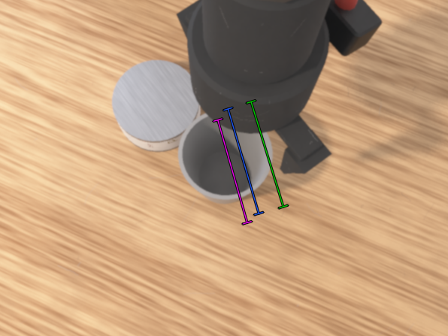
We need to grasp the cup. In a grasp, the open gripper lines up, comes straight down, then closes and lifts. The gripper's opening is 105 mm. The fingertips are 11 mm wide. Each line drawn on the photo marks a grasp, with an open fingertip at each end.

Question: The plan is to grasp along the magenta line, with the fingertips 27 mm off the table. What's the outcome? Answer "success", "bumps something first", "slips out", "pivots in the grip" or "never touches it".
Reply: success
